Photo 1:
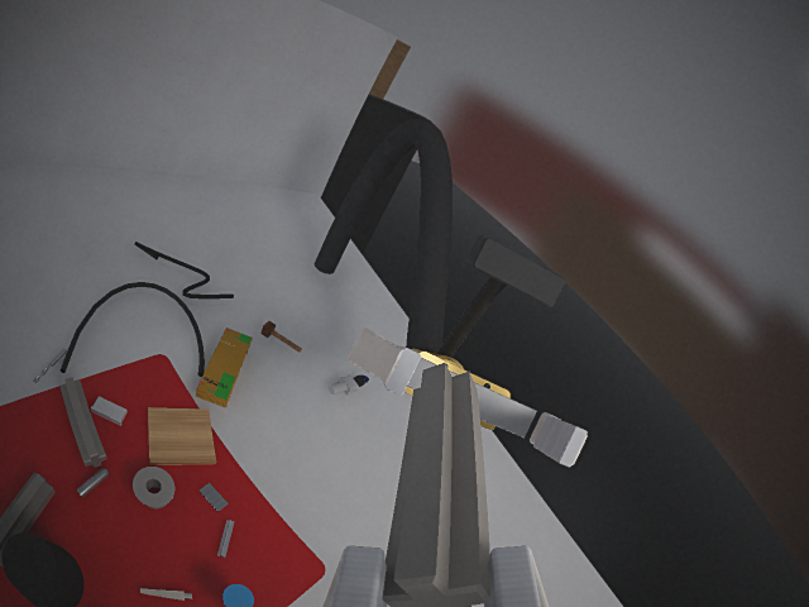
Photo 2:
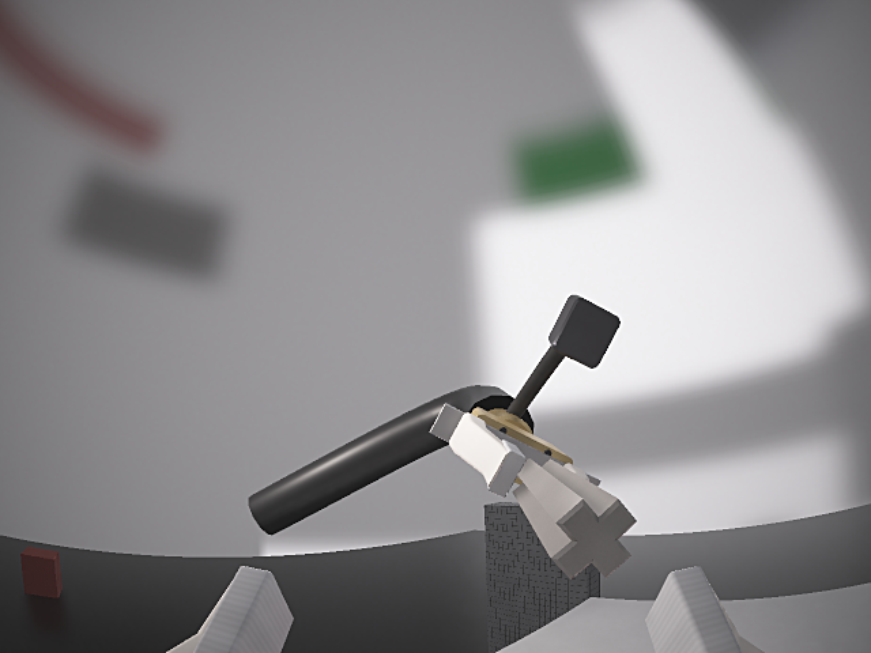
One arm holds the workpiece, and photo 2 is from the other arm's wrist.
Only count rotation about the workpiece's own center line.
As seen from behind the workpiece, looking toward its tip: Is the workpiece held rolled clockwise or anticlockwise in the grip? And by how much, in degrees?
Anticlockwise, 22°
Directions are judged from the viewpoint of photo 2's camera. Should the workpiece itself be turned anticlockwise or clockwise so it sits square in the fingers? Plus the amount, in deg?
Anticlockwise, 22°
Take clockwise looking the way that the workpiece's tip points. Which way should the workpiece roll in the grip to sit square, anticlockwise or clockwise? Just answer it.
Clockwise
